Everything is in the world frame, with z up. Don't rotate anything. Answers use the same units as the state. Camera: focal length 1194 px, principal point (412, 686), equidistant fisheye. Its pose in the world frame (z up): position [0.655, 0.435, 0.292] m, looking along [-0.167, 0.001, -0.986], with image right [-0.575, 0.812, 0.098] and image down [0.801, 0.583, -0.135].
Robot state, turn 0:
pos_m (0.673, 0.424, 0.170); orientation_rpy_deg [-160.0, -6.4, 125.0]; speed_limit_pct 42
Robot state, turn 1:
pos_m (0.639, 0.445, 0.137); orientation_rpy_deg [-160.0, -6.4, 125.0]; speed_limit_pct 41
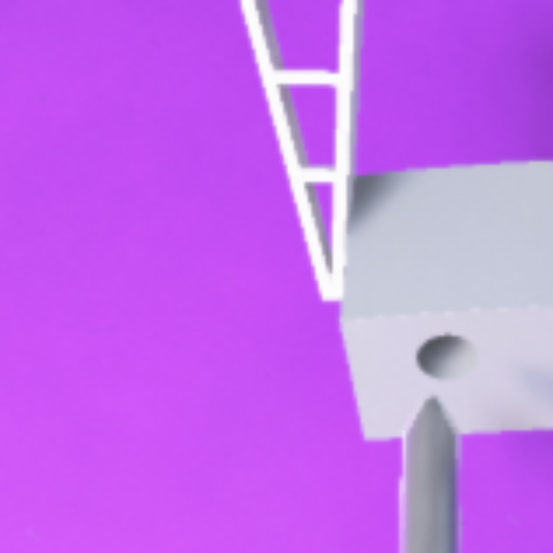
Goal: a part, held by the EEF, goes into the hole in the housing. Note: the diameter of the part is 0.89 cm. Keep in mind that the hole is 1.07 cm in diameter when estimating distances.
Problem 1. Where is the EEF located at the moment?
(0.639, 0.445, 0.137)

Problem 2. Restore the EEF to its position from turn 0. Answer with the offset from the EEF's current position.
(0.034, -0.021, 0.033)

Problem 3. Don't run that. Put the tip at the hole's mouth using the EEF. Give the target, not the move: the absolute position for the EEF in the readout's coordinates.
(0.626, 0.441, 0.125)
